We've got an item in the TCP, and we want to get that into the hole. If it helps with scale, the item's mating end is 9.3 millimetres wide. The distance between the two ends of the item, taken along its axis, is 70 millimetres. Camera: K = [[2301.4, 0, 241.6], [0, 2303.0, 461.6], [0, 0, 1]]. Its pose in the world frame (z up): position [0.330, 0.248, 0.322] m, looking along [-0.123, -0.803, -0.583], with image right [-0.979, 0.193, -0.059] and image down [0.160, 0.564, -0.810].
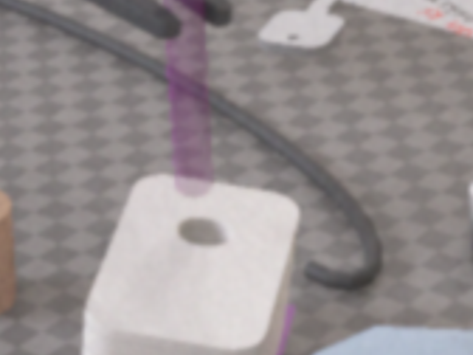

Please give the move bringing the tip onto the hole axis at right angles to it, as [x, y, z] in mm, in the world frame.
[-2.5, 5.0, -0.7]
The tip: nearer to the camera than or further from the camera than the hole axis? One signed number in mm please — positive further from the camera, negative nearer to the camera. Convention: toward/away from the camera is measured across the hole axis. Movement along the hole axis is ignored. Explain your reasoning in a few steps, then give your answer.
Tip at (194, 188), hole at (204, 231)
Gap along the axis ≈ 9.4 mm
Pushed straight in, it lands at (190, 220)
Its miss has a component of 9.1 px further from the camera
Scale that way ≈ 2.11 px/mm
Offset = 9.1 / 2.11 = 4.3 mm
Answer: 4.3
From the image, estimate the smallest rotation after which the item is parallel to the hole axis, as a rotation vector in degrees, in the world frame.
[2, -8, 1]
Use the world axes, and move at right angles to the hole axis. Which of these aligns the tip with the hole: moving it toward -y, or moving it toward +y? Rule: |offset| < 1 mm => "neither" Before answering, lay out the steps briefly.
Move to the right ≈ 3.6 mm, along [-0.96, 0.23, -0.16]
Move further from the camera ≈ -4.3 mm, along [-0.23, -0.97, 0.02]
y: 3.6 × 0.23 + -4.3 × -0.97 = 5.0 mm
Answer: +y
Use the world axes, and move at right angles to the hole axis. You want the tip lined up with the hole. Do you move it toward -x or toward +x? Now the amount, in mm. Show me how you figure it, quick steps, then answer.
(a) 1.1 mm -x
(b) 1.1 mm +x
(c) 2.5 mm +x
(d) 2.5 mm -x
Move to the right ≈ 3.6 mm, along [-0.96, 0.23, -0.16]
Move further from the camera ≈ -4.3 mm, along [-0.23, -0.97, 0.02]
x: 3.6 × -0.96 + -4.3 × -0.23 = -2.5 mm
Answer: d
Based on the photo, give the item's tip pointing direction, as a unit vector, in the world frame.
[0.01, -0.10, -1.00]
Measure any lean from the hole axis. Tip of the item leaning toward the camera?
No
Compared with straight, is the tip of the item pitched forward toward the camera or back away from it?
The tip is pitched back away from the camera.
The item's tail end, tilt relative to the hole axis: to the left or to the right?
Left
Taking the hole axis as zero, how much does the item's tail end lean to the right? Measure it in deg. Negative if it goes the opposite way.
-7
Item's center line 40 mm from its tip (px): (186, 46)
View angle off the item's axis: 56 degrees
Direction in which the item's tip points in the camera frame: [0.03, 0.75, 0.66]
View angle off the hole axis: 59 degrees
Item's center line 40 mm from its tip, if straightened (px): (208, 41)
